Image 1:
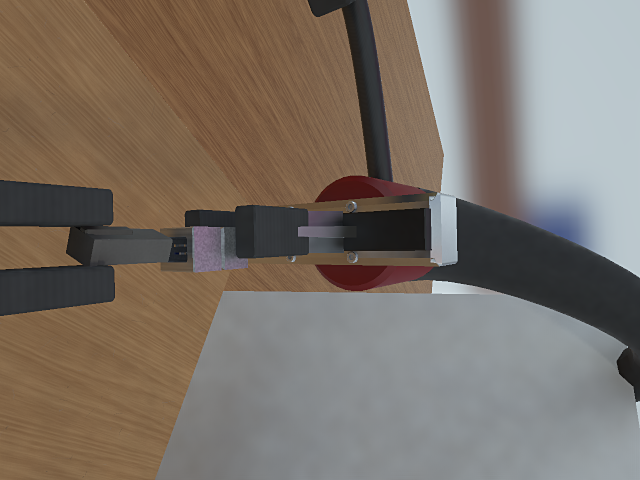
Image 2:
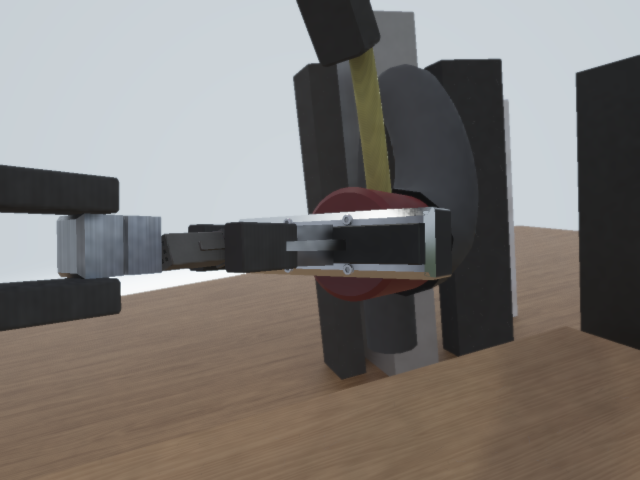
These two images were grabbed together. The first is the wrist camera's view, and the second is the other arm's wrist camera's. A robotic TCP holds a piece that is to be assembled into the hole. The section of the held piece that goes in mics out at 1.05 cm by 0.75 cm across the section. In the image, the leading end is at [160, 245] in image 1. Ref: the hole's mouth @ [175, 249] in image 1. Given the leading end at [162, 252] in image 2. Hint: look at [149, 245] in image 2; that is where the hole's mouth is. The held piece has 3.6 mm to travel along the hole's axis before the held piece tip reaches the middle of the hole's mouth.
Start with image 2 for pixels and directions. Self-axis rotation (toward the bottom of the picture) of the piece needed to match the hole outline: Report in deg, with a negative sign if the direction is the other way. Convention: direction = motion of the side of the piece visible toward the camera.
20.0
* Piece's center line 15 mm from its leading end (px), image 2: [201, 249]

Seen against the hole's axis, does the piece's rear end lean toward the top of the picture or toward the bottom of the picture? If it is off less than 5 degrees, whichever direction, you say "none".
none

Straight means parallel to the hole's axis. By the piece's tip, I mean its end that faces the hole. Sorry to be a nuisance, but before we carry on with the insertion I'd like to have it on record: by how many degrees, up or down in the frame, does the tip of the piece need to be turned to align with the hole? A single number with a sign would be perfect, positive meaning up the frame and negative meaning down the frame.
+2.0°

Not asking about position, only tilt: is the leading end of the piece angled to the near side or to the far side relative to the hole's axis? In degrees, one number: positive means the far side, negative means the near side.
0.6
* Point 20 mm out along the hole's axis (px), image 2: [201, 244]

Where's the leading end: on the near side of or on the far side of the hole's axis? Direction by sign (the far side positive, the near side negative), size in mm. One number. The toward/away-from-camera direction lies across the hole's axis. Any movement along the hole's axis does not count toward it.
-1.4

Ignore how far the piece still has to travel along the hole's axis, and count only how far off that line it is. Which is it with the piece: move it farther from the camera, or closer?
Move it farther from the camera, 1.4 mm.

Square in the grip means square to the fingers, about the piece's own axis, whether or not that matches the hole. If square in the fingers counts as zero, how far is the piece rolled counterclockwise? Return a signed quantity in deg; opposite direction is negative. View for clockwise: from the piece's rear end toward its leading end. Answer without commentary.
-20.0
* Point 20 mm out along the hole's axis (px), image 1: [113, 251]
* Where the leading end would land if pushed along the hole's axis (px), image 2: [152, 253]
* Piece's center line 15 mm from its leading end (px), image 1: [114, 246]
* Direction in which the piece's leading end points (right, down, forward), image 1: [0.55, 0.00, 0.84]
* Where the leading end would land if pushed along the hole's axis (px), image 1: [170, 245]
